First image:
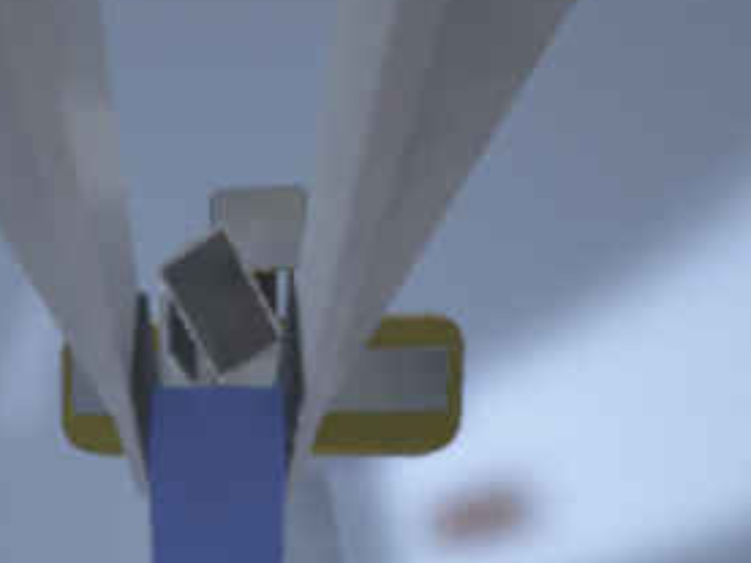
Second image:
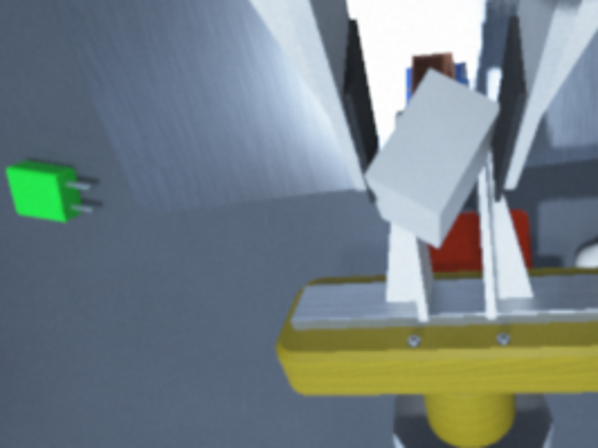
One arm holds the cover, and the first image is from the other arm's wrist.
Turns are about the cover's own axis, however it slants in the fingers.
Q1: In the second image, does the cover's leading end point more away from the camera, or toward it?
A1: away
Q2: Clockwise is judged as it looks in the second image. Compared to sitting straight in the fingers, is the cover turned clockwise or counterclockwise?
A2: clockwise
